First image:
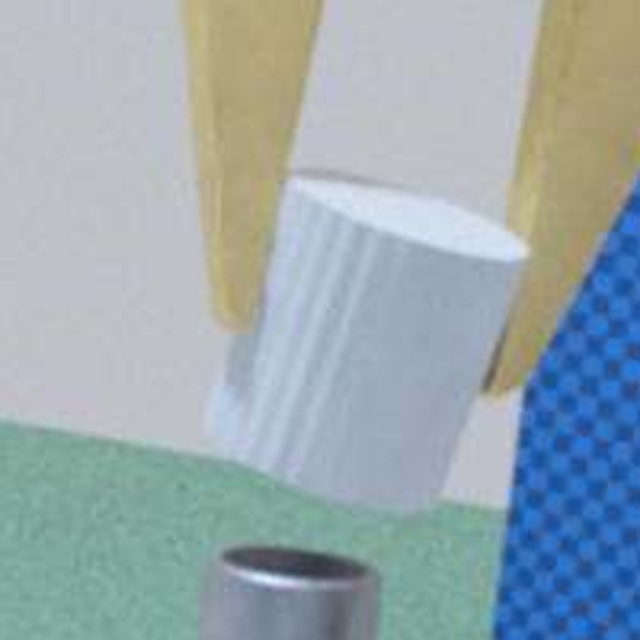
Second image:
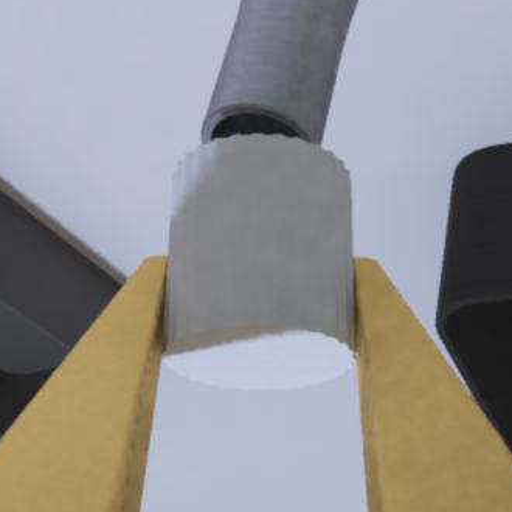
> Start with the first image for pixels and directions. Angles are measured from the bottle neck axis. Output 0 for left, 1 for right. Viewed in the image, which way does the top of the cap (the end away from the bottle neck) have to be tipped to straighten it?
0
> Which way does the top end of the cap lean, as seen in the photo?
Right
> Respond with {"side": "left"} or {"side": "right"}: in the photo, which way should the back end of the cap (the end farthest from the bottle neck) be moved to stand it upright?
{"side": "left"}
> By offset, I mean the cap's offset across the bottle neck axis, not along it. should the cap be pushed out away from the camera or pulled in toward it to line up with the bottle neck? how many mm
pulled in toward the camera, 4.6 mm
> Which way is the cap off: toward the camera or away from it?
Away from the camera, 4.6 mm.
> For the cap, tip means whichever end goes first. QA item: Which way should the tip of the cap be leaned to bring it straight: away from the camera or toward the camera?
The tip should be leaned 6.8° toward the camera.
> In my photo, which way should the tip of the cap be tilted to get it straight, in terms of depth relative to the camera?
Toward the camera
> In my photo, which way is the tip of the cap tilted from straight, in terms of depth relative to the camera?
Away from the camera
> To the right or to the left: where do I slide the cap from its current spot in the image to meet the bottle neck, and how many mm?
To the left, 1.3 mm
